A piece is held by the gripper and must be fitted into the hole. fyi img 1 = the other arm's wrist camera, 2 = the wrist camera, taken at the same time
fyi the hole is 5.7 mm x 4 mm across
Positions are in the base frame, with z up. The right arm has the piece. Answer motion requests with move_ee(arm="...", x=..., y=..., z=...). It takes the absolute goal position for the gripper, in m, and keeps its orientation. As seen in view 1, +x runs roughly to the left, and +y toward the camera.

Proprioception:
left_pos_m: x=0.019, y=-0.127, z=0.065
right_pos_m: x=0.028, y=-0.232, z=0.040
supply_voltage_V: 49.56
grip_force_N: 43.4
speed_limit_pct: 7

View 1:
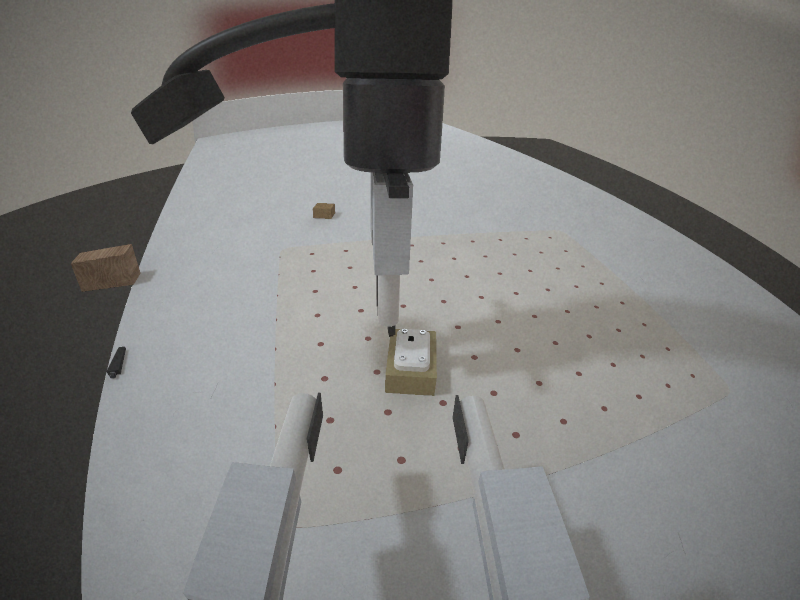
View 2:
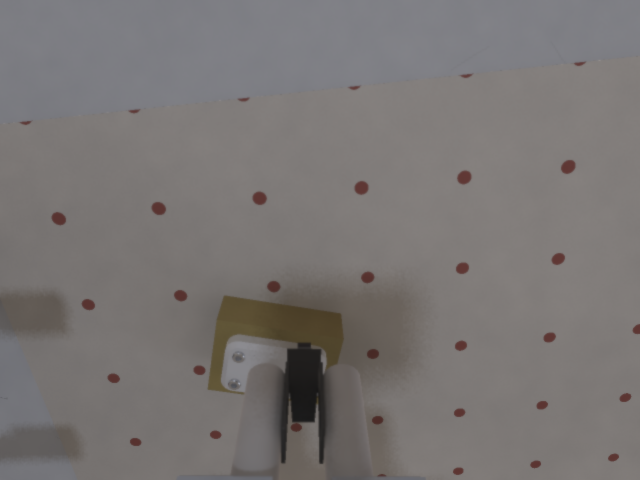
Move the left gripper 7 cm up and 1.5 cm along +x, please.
move_ee(arm="left", x=0.034, y=-0.127, z=0.135)
